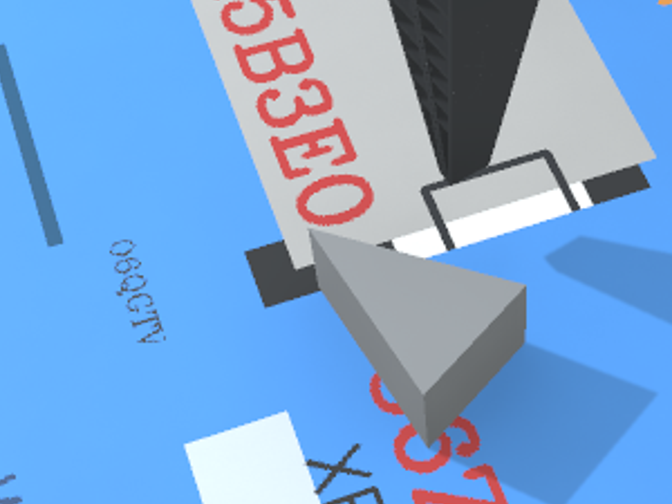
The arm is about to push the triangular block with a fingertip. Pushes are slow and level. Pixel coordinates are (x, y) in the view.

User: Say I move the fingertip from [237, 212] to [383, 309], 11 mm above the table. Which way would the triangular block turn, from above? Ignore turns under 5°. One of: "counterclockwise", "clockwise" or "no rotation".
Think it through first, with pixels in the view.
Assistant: In the view, it goes mostly right.
The center of mass is at [421, 329]. Projected to the push's height, it's at [421, 335].
The push's line passes through the center of mass.
Pushing right, through the center of mass, slides it with almost no turn.
Answer: no rotation
